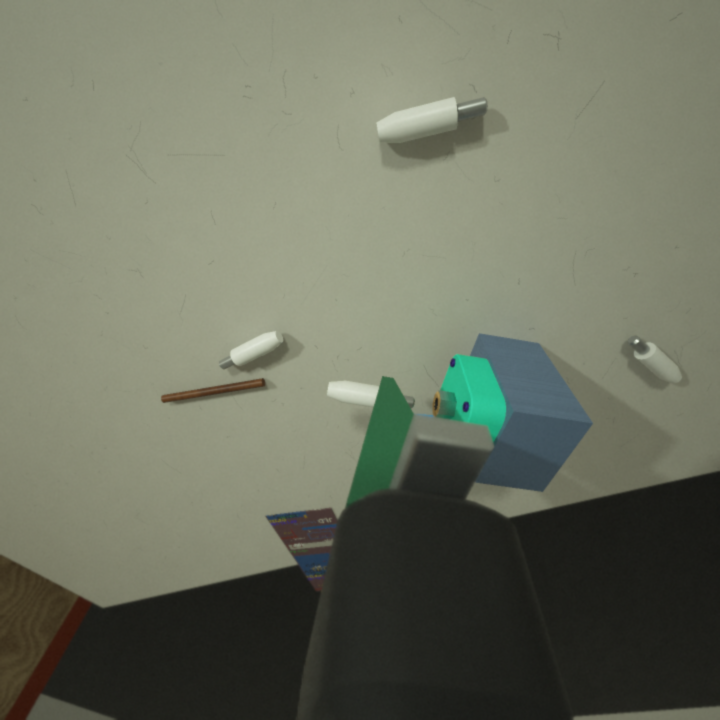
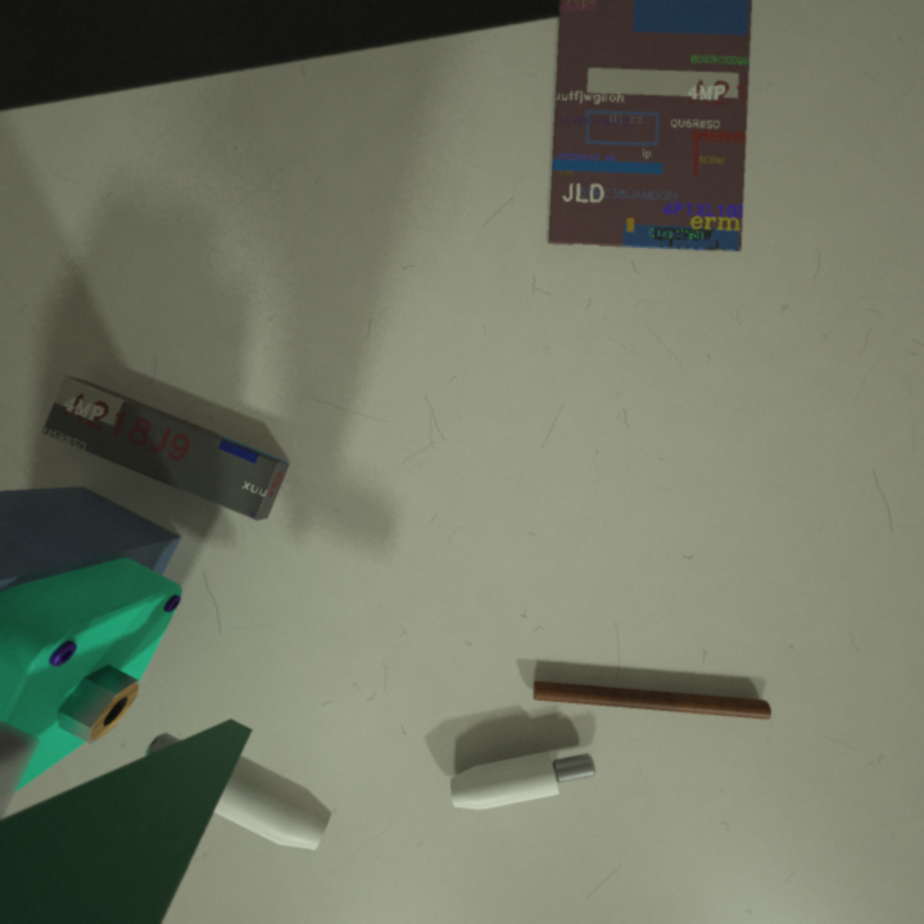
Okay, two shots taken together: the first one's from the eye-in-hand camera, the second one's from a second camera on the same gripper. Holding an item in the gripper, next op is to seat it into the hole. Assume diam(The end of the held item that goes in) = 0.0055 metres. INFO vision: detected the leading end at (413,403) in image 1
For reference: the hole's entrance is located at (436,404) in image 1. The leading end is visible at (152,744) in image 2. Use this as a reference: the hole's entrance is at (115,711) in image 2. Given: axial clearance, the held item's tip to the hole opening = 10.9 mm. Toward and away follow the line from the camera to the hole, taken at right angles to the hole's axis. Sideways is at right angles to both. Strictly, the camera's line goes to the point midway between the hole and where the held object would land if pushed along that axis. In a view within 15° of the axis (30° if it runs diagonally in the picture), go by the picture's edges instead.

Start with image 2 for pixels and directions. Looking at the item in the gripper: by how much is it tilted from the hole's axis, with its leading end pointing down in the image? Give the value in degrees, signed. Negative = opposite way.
1
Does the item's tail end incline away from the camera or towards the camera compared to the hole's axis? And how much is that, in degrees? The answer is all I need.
Away, 1°
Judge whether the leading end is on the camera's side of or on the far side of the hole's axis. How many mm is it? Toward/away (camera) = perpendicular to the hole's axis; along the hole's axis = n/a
Camera's side, 1 mm
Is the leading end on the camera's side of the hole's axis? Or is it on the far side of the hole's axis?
Camera's side
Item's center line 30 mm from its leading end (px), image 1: (348,392)
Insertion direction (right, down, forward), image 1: [0.99, 0.15, 0.06]
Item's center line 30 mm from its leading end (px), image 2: (284,810)
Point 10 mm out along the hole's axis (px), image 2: (157,733)
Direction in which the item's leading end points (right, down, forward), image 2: [-0.89, -0.45, 0.00]
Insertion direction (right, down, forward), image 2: [-0.89, -0.45, 0.02]
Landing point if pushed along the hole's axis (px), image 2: (105,719)
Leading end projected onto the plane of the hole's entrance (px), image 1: (437,406)
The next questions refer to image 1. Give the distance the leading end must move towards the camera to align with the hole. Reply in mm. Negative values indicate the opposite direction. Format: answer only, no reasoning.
-2
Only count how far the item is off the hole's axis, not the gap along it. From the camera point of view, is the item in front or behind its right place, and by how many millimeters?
In front, 2 mm
